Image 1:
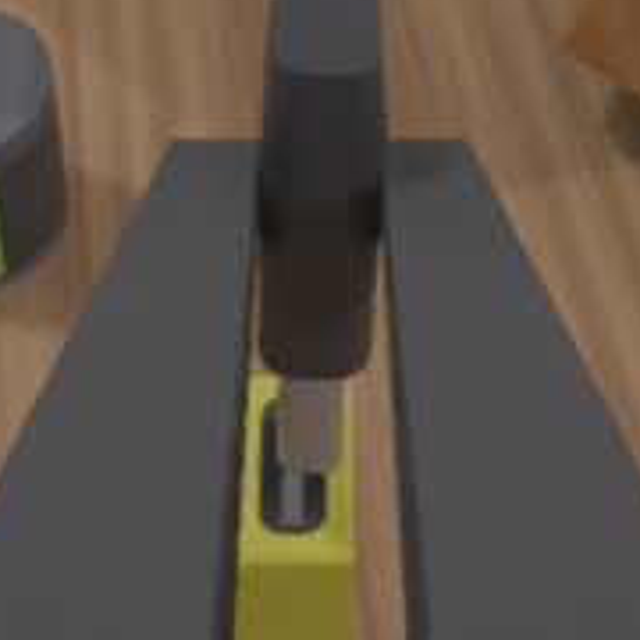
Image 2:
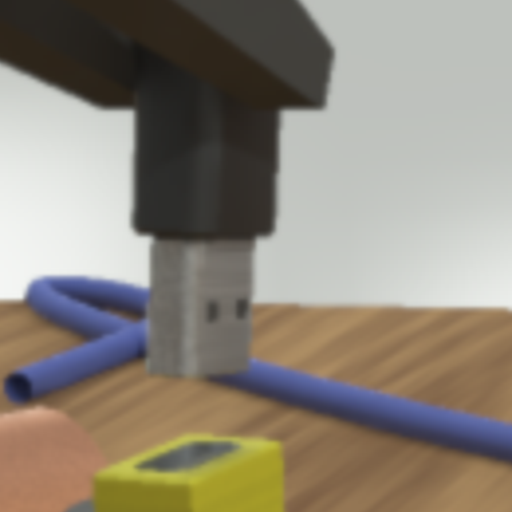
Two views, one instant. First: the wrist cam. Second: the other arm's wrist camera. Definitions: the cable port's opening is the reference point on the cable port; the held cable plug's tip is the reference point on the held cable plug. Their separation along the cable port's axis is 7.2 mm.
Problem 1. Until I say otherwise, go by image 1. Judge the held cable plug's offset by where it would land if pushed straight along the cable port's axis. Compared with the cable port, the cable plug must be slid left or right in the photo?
Left
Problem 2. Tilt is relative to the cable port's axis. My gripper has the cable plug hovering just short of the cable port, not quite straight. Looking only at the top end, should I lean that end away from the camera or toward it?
Toward the camera.
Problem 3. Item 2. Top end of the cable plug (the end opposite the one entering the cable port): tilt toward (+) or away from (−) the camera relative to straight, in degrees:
-7°
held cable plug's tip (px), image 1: [309, 411]
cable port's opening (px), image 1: [292, 463]
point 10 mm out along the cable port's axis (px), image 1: [292, 391]
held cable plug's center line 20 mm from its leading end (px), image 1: [317, 224]
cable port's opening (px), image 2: [188, 456]
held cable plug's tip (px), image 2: [198, 373]
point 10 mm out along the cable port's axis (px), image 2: [183, 339]
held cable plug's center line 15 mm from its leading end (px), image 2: [205, 191]
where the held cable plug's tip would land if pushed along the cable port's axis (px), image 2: [202, 456]
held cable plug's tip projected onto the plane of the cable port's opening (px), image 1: [309, 462]
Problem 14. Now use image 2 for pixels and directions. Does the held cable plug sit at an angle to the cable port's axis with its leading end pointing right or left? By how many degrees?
5 deg left
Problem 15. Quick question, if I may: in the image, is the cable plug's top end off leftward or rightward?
It is off 5° rightward.
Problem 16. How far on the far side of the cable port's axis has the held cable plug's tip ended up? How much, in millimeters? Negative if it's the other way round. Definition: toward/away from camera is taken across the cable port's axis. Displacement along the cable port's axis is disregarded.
-0.6
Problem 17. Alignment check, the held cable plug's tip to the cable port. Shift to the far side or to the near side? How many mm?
0.6 mm to the far side
